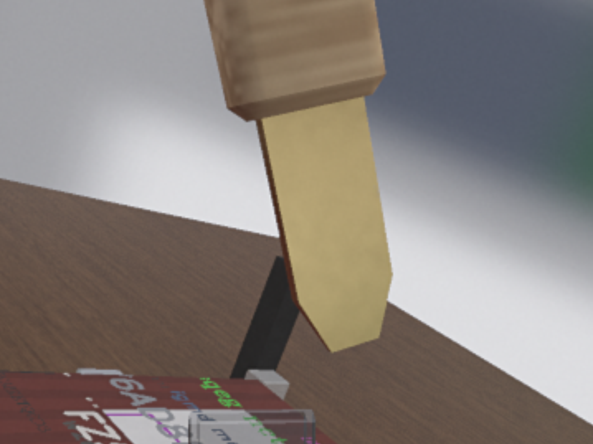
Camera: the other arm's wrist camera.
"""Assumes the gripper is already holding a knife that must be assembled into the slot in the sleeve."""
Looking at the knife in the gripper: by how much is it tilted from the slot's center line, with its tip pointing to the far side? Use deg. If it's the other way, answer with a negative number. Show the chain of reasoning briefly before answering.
If it were straight, the knife would be seen about 77° from end-on
It's seen about 74° from end-on
Its tail end leans 77 - 74 = 3° to the near side, so its tip points to the far side
Answer: 3
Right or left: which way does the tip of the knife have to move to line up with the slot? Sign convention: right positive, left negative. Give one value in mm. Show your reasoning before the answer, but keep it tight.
Tip at (353, 344), slot at (251, 416)
Gap along the axis ≈ 10.4 mm
Pushed straight in, it lands at (351, 417)
Its miss has a component of 100.0 px right
Scale that way ≈ 7.2 px/mm
Offset = 100.0 / 7.2 = 13.9 mm
Answer: -13.9
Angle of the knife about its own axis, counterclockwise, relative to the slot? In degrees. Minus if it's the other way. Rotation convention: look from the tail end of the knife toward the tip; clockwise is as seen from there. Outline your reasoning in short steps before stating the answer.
Across its tip, its midline runs from (329, 351) to (376, 337)
Matched to the slot, that would run from (327, 349) to (379, 338)
So it's rolled about 18° counterclockwise
Answer: 18
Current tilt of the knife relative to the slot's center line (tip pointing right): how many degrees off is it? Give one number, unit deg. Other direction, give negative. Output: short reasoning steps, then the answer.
Tip at (353, 344)
30 mm back along its center line: (311, 115)
If it were straight, that would be at (359, 110)
The difference has a component of 48.5 px left
At about 8.04 px/mm, that's 48.5 / 8.04 = 6.0 mm
Its tail end leans asin(6.0 / 30) = 12° that way, so its tip points right
Answer: 12
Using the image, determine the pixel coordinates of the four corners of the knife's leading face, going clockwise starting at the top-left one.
(328, 351), (374, 336), (378, 337), (331, 352)
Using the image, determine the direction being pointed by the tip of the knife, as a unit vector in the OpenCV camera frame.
[0.20, 0.93, 0.31]
